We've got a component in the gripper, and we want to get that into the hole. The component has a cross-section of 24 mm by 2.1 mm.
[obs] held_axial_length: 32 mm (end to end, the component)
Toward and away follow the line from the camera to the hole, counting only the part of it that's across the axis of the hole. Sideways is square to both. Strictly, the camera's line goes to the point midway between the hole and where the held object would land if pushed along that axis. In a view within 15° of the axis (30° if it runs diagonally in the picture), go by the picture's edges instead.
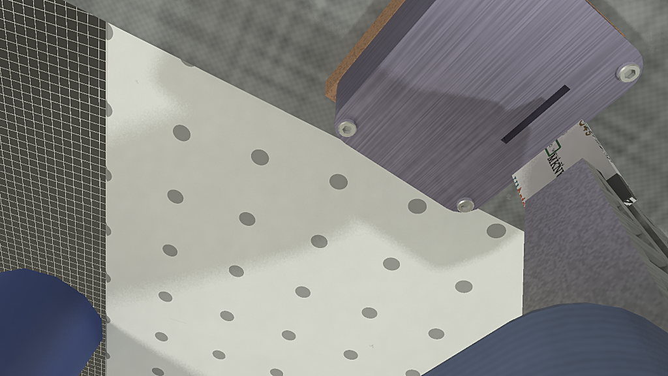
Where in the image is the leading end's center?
(547, 150)
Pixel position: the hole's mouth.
(534, 115)
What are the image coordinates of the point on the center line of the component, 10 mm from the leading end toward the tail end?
(558, 171)
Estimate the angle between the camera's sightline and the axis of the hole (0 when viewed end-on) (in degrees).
36°
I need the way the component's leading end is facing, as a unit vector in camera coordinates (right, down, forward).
[0.05, -0.62, 0.78]
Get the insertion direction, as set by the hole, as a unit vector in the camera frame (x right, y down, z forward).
[0.05, -0.62, 0.78]
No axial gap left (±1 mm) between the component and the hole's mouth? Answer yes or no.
no
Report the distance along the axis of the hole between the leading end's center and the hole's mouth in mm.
17.0 mm
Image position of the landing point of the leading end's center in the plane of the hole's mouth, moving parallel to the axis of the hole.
(531, 118)
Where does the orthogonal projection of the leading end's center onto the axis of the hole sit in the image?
(550, 147)
